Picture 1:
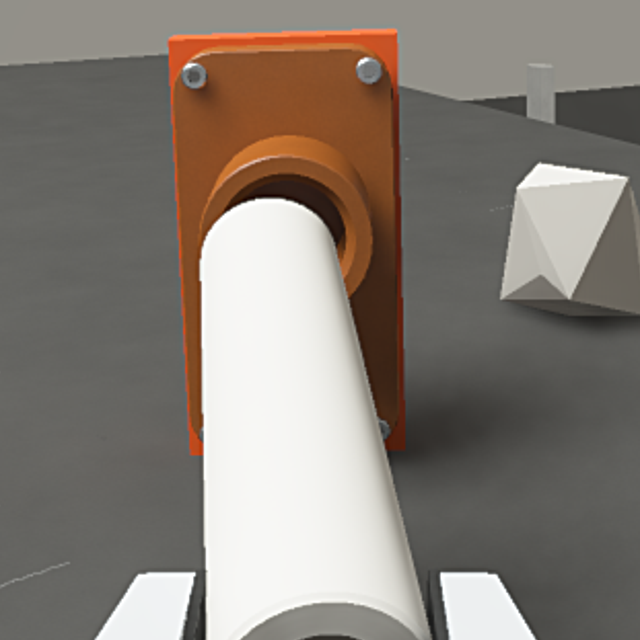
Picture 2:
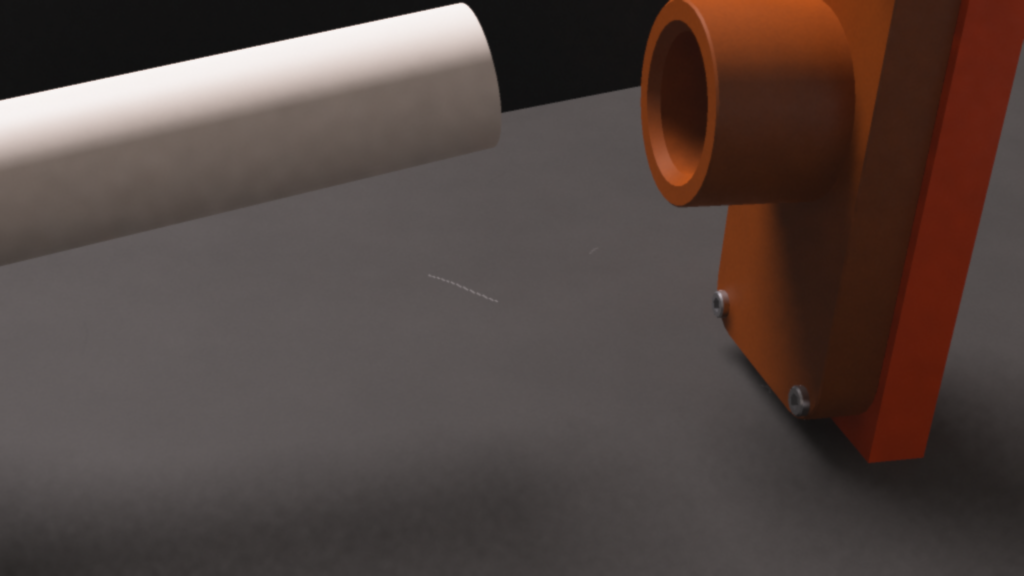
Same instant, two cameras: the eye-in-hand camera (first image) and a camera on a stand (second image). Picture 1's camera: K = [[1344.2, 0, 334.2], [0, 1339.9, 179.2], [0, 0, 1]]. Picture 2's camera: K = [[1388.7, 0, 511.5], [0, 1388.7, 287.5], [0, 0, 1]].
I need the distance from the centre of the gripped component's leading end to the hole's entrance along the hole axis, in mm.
37.6 mm
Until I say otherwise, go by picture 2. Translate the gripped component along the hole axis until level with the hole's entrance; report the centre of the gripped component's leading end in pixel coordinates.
(675, 72)
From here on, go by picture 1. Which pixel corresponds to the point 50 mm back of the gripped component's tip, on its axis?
(286, 395)
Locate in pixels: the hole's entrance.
(286, 241)
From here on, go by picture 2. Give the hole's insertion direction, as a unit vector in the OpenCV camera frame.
[0.97, -0.06, 0.25]
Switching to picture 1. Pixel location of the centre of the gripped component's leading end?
(269, 261)
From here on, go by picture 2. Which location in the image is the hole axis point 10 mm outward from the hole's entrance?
(624, 104)
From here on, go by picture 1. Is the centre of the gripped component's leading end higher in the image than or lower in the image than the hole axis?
Higher
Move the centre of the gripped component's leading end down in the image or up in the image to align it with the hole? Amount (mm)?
Down, 5.3 mm
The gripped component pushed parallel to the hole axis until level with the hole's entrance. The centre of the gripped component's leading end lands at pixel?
(277, 217)
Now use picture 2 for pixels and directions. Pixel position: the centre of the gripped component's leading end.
(475, 76)
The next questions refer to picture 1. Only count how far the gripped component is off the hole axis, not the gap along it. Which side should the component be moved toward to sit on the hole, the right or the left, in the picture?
right
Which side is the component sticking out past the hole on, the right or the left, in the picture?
left
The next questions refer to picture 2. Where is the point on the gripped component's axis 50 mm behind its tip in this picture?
(193, 140)
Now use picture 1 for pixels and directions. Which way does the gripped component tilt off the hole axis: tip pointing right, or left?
Left
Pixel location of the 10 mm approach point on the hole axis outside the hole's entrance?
(284, 252)
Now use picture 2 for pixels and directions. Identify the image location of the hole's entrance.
(675, 103)
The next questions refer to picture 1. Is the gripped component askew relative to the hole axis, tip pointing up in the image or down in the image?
Up
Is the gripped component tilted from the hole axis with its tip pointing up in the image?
Yes
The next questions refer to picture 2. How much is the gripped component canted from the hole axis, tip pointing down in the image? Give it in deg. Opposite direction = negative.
-11
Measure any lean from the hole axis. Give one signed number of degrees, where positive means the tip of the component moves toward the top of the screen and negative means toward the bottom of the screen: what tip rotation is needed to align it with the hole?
-11
